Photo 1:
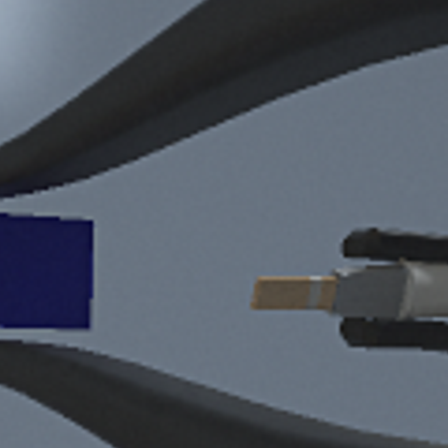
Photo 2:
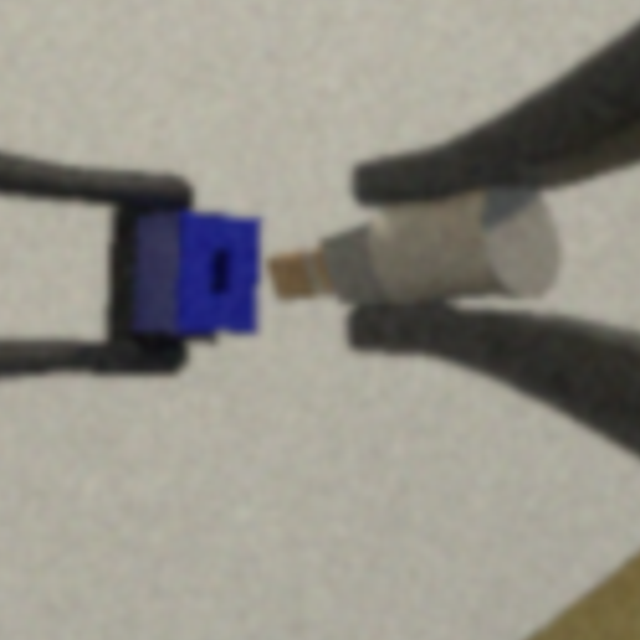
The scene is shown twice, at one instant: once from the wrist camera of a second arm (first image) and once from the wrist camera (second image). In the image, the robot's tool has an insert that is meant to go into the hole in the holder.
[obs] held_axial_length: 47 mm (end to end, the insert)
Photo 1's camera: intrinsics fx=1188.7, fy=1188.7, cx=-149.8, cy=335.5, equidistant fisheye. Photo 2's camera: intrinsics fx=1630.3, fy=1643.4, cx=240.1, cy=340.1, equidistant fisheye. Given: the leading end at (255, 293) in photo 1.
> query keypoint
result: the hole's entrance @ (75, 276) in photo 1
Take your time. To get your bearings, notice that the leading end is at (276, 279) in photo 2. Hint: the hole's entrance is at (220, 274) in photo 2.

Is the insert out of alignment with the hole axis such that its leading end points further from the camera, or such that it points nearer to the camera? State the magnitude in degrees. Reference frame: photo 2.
0°
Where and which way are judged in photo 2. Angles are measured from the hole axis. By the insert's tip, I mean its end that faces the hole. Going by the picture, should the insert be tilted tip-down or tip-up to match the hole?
tip-up
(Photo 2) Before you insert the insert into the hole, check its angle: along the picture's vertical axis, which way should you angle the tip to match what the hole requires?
Up
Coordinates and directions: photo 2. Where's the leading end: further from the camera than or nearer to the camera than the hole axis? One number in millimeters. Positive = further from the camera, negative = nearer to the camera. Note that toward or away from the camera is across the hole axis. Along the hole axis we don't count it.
-4.9
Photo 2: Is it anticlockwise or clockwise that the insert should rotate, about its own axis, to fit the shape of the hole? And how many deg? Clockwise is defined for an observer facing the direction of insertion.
Unclear from this view: somewhere between 45° clockwise and 14° clockwise. I'd look again from closer, or from another side.
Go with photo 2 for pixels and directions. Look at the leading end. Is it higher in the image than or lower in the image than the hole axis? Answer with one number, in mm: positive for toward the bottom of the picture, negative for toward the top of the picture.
0.8
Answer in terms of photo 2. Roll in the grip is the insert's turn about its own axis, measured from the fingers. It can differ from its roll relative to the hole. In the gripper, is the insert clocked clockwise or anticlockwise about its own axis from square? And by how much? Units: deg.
Hard to tell from this view: somewhere between 6° anticlockwise and 37° anticlockwise. I'd look again from closer, or from another side.
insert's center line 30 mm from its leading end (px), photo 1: (406, 291)
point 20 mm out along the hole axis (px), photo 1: (198, 283)
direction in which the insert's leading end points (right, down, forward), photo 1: [-0.96, 0.03, -0.28]
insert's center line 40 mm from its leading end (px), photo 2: (475, 245)
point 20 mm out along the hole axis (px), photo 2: (290, 271)
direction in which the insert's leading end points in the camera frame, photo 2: [-0.40, 0.04, 0.91]
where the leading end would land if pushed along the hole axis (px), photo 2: (183, 282)
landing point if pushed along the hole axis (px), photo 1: (91, 284)
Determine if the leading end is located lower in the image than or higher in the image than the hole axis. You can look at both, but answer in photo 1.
lower
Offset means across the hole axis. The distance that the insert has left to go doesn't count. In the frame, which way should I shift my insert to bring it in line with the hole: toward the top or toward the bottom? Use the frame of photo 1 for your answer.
top
